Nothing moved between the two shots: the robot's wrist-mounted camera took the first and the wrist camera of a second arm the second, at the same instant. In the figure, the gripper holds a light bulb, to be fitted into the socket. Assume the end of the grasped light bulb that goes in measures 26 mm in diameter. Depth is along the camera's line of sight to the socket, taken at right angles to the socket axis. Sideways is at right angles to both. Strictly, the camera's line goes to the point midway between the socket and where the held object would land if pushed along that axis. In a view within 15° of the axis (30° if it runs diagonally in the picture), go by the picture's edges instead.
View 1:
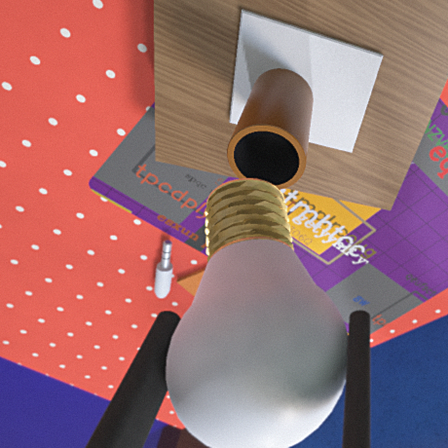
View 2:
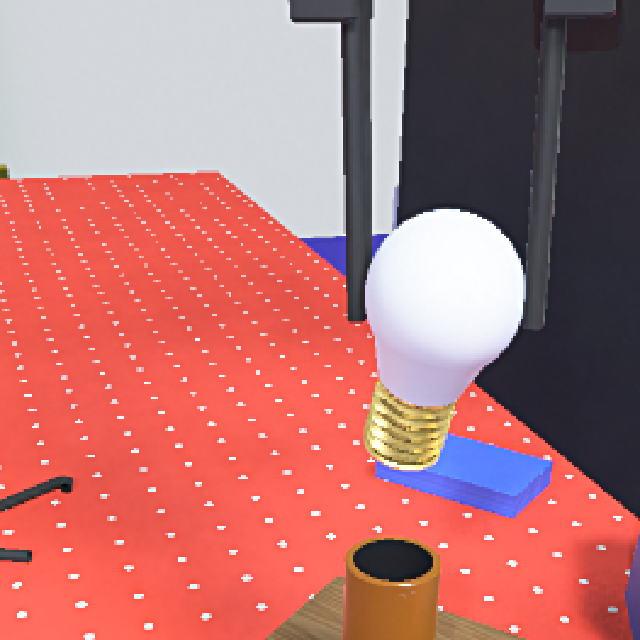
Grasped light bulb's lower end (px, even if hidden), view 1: (246, 203)
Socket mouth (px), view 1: (267, 159)
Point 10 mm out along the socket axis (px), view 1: (263, 172)
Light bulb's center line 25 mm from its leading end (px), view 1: (253, 263)
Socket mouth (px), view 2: (393, 559)
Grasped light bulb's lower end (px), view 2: (400, 446)
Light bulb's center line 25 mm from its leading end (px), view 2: (419, 382)
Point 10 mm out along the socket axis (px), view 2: (394, 533)
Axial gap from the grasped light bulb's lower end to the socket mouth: 38.5 mm
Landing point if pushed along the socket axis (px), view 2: (394, 550)
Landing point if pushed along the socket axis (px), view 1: (262, 147)
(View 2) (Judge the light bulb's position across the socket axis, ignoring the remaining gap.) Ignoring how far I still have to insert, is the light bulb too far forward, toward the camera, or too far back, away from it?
It's too far back.
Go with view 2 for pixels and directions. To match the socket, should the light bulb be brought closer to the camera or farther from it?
Closer
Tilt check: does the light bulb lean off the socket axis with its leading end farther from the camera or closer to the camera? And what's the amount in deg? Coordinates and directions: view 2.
13° farther
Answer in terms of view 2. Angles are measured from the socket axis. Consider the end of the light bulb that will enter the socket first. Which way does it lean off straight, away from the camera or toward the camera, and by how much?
Away from the camera, 13°
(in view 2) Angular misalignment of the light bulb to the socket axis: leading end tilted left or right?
Left
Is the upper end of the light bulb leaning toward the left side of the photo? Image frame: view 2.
No
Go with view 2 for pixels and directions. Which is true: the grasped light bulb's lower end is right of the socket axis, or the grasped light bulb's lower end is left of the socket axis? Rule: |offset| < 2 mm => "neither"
neither
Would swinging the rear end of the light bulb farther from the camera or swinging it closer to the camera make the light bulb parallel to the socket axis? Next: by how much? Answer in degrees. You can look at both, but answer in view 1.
6° closer
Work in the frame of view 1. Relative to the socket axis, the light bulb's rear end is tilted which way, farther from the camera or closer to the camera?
Farther
